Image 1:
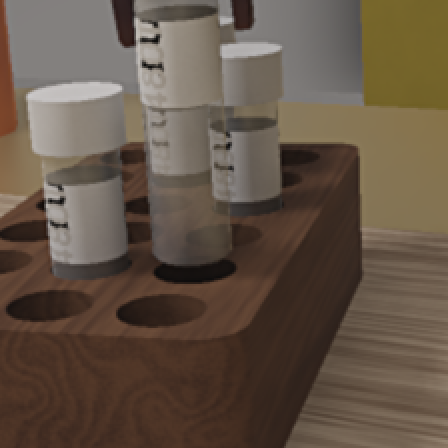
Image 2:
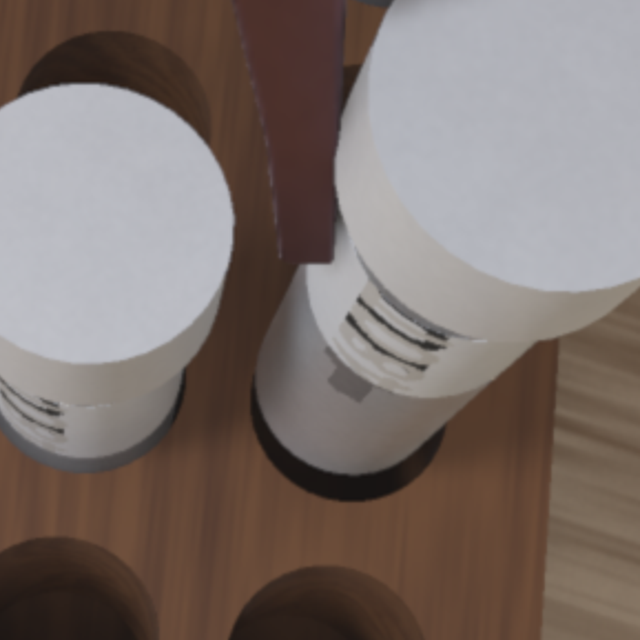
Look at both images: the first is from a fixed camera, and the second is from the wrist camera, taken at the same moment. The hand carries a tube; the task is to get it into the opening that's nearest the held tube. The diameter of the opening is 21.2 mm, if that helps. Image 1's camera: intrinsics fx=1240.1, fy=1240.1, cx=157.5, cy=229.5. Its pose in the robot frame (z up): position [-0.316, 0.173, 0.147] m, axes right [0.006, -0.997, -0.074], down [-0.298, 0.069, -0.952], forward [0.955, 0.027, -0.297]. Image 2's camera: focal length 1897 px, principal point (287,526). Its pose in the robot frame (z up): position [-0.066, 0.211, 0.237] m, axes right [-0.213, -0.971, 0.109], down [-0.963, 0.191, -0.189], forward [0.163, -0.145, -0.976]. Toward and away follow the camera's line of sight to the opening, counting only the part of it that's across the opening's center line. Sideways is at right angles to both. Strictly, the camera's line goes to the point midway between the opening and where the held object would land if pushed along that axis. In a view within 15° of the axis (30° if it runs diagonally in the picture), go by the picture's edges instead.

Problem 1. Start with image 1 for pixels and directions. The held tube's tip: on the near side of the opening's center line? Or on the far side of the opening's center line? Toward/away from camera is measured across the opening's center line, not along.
far side
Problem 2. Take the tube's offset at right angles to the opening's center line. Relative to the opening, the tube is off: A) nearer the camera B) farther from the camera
B
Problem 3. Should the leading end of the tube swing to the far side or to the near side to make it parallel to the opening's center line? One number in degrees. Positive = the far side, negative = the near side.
-3
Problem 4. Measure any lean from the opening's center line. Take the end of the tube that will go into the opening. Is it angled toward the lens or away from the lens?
Away from the lens
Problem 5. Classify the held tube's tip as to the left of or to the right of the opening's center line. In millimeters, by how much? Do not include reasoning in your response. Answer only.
left, 0.3 mm
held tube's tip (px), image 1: (192,253)
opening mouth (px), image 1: (194,269)
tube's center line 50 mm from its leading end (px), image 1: (179,58)
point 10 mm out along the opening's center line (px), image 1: (192,231)
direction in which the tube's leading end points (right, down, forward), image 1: [0.07, 0.93, 0.35]
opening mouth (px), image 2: (349,404)
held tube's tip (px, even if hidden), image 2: (348,381)
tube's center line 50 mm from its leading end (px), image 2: (449,248)
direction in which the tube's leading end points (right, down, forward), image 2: [-0.12, 0.13, 0.98]
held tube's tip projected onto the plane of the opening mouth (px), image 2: (344,391)
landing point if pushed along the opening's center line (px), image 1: (193,268)
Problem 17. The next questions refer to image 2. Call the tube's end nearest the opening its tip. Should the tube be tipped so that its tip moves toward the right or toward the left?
Its tip should move toward the right.
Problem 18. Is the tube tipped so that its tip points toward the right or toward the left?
Its tip points toward the left.
